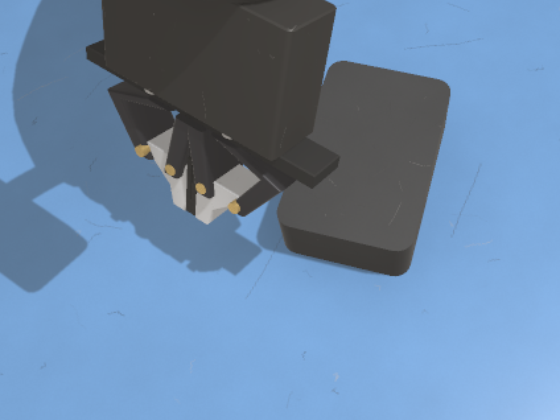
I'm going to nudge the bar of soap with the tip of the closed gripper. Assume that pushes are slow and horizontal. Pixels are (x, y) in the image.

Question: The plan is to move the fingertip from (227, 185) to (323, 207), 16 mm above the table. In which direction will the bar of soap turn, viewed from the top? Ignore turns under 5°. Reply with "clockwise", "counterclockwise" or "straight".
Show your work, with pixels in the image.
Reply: In the image, it goes mostly right.
The center of mass is at (368, 164).
The push's line passes below the center of mass.
Pushing right, below the center of mass, turns it counterclockwise.
Answer: counterclockwise
